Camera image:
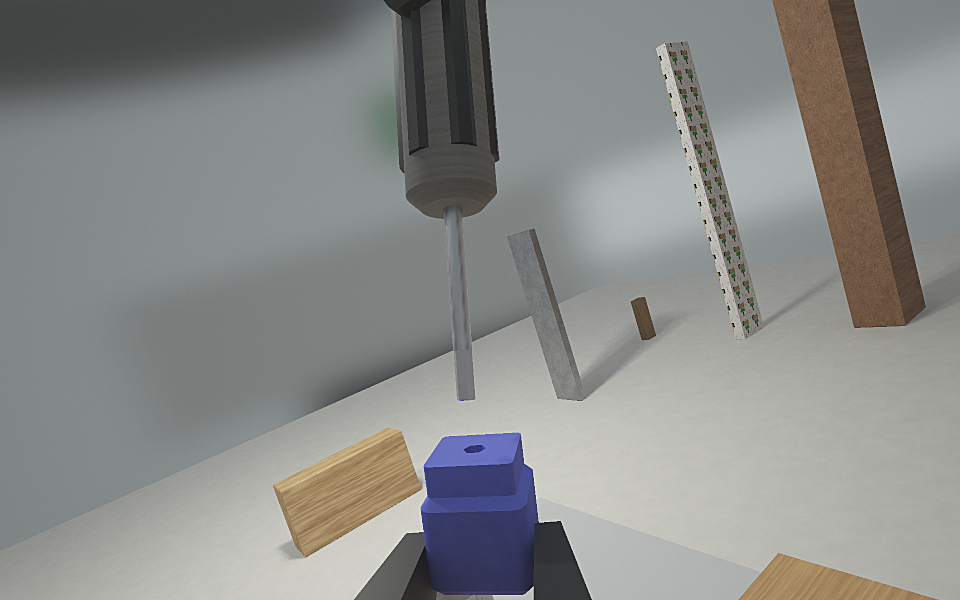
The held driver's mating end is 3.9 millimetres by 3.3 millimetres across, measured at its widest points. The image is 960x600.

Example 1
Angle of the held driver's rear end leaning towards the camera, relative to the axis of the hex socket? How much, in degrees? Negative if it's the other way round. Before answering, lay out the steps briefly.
If it were straight, the held driver would be seen about 75° from end-on
It's seen about 89° from end-on
Its rear end leans 89 - 75 = 14° farther from the camera, so its tip points closer to the camera
Answer: -14
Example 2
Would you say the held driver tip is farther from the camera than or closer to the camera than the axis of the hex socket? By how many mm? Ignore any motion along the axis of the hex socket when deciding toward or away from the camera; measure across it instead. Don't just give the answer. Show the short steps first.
Tip at [466, 400], hex socket at [474, 448]
Gap along the axis ≈ 7.1 mm
Pushed straight in, it lands at [470, 435]
Its miss has a component of 14.3 px farther from the camera
Scale that way ≈ 1.78 px/mm
Offset = 14.3 / 1.78 = 8.0 mm
Answer: farther, 8.0 mm
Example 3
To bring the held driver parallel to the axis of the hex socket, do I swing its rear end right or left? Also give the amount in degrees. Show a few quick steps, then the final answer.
Tip at [466, 400]
50 mm back along its center line: [449, 164]
If it were straight, that would be at [434, 146]
The difference has a component of 13.1 px right
At about 4.94 px/mm, that's 13.1 / 4.94 = 2.7 mm
Its rear end leans asin(2.7 / 50) = 3° that way, so its tip points left
Answer: left, 3°
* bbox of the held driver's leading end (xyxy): [457, 399, 475, 401]
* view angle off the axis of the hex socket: 70°
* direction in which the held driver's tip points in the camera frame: [0.08, 0.98, -0.17]
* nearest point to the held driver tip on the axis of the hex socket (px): [470, 411]
